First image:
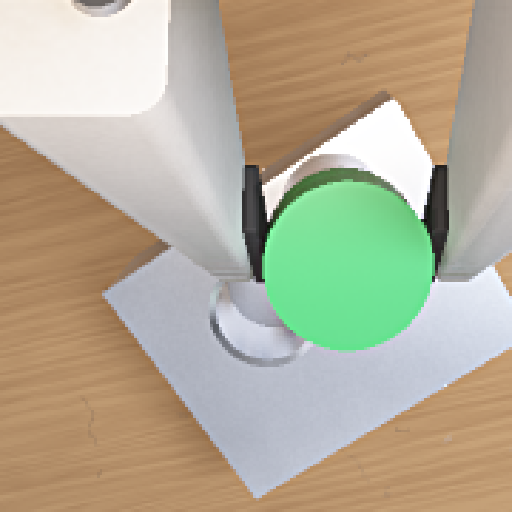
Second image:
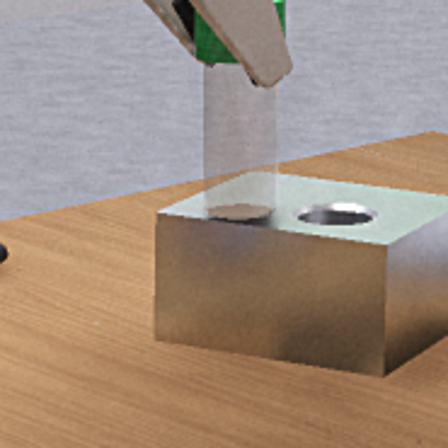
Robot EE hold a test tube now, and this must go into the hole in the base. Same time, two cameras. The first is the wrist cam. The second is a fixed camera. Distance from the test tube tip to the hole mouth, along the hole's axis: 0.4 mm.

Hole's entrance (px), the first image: x=266, y=312
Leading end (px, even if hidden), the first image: x=332, y=204
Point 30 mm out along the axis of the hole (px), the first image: x=255, y=361
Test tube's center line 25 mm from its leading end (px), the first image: x=338, y=228
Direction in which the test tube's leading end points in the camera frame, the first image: [-0.05, -0.37, 0.93]
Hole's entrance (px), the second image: x=335, y=214
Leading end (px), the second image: x=240, y=211
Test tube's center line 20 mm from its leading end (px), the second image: x=240, y=133
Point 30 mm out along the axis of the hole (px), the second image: x=338, y=98
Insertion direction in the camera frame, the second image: [-0.03, 1.00, 0.09]
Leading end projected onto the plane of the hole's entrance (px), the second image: x=240, y=212
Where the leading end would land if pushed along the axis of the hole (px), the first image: x=332, y=204

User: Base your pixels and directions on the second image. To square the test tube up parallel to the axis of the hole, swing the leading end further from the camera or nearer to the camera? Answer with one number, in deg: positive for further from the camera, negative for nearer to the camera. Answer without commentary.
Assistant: 2

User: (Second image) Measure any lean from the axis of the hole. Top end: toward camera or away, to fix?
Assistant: toward

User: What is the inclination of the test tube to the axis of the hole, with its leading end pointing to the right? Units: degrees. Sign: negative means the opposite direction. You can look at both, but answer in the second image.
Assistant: 1
